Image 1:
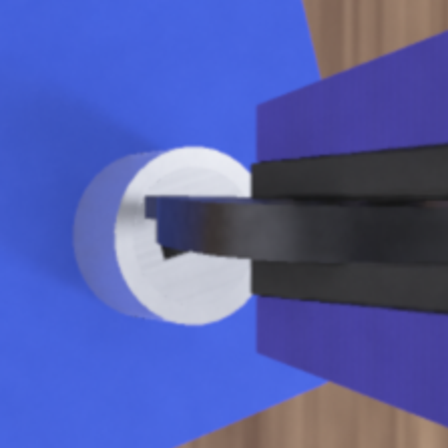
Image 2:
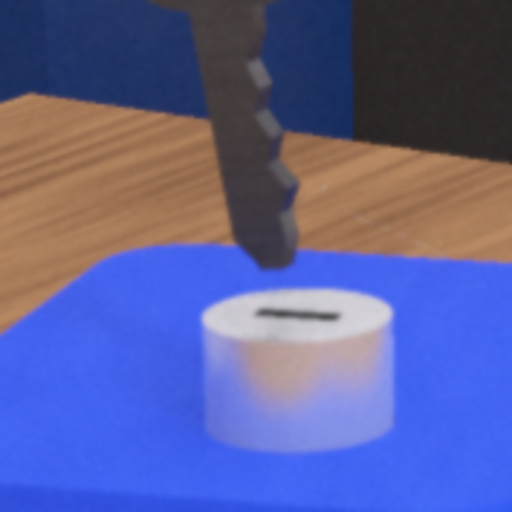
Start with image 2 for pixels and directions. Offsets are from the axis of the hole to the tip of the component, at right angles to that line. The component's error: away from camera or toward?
Away from the camera.
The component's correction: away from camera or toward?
Toward the camera.
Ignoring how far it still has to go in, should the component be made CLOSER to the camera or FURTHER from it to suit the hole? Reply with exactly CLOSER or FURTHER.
CLOSER
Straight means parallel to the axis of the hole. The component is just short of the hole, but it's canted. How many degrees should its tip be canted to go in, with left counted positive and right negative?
+9°
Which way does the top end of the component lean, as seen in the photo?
Left
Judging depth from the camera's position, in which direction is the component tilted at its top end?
Away from the camera's position
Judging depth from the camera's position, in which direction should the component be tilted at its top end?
Toward the camera's position
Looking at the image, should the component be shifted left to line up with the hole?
No
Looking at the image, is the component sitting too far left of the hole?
Yes
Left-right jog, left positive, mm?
-1.6 mm
